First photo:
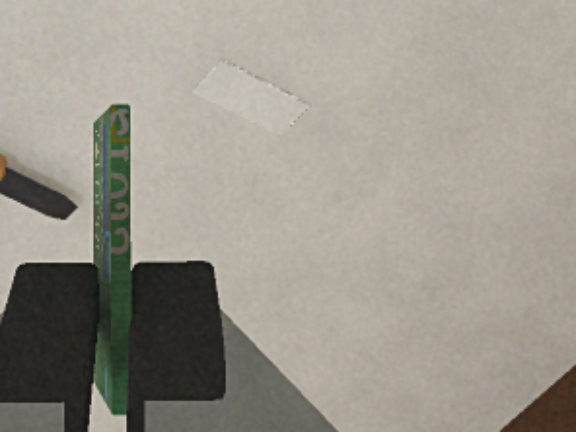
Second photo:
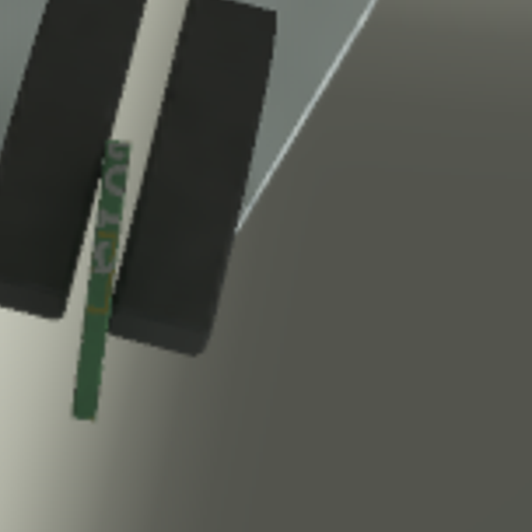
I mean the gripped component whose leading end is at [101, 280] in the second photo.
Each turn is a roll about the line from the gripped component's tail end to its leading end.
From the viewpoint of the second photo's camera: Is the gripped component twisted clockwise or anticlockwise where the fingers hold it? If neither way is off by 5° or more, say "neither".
Anticlockwise
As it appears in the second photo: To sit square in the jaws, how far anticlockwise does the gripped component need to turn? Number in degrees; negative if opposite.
-7
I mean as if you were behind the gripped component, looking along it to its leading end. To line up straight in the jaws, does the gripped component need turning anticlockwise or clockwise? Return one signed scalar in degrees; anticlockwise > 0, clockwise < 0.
7
